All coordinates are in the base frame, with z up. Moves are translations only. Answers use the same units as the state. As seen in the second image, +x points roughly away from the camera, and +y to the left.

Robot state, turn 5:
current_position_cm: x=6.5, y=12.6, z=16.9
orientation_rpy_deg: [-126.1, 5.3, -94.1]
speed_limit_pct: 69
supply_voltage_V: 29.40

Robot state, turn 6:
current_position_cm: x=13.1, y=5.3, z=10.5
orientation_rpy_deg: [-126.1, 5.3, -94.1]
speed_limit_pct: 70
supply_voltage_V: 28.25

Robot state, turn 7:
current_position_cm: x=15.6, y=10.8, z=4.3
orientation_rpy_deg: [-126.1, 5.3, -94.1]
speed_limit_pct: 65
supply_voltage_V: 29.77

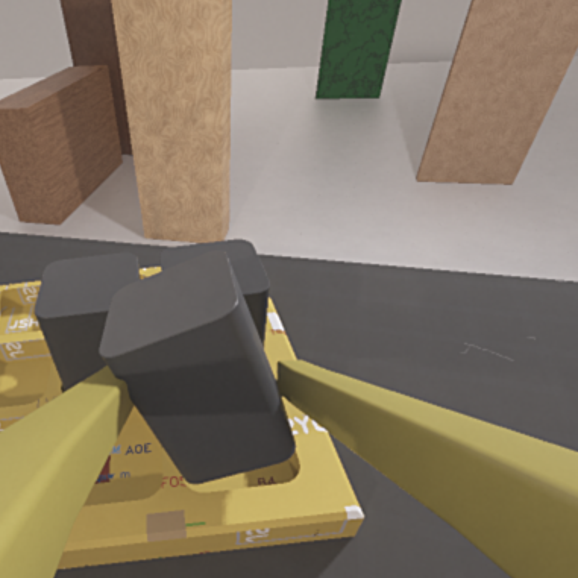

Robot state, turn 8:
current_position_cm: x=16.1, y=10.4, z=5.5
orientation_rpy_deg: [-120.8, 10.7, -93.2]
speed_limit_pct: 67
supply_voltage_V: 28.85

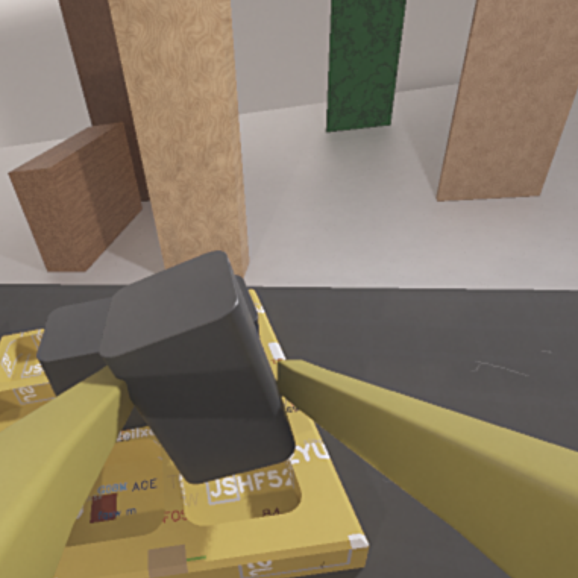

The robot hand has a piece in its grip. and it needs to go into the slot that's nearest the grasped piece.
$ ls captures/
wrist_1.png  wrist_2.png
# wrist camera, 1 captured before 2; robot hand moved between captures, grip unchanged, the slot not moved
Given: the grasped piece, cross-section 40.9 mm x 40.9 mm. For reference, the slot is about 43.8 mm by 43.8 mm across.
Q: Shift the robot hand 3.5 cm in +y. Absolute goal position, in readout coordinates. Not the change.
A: x=16.1, y=13.9, z=5.5

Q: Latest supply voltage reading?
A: 28.85 V

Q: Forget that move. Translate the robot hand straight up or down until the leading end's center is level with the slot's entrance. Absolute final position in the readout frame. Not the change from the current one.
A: x=16.1, y=10.4, z=3.5
